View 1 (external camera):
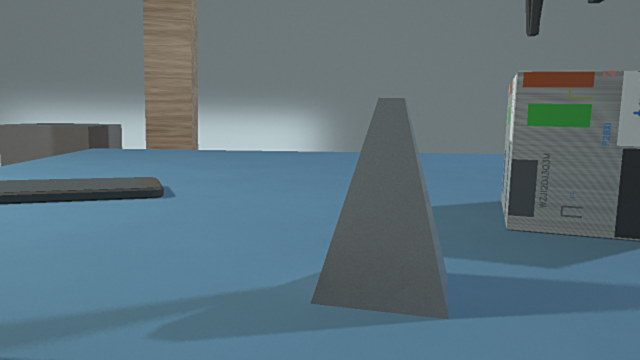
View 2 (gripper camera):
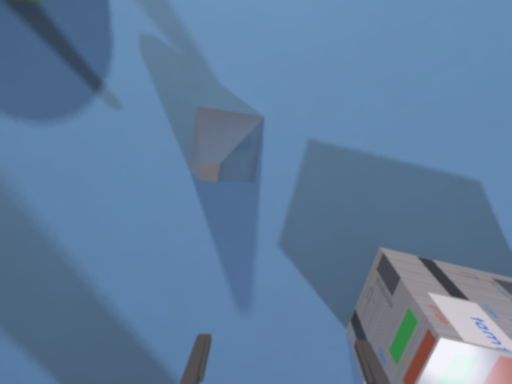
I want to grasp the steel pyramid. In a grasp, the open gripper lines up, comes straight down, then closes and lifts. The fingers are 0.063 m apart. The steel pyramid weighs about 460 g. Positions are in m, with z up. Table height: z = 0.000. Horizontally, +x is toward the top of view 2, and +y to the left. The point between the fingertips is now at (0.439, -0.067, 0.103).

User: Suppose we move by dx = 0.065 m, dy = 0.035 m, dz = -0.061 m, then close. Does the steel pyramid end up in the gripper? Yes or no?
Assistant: Yes

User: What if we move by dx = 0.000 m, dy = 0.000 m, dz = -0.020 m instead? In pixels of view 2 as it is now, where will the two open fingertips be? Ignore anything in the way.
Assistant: (218, 308) and (344, 312)

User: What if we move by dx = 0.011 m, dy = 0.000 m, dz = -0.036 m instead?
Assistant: (221, 271) and (339, 275)

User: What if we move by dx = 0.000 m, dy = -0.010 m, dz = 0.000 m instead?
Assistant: (233, 337) and (377, 343)

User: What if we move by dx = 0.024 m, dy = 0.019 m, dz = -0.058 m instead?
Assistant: (192, 231) and (300, 234)

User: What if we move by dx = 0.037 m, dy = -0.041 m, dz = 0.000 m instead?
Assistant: (308, 264) and (465, 269)

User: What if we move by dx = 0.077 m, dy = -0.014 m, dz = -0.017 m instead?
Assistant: (243, 159) and (394, 163)
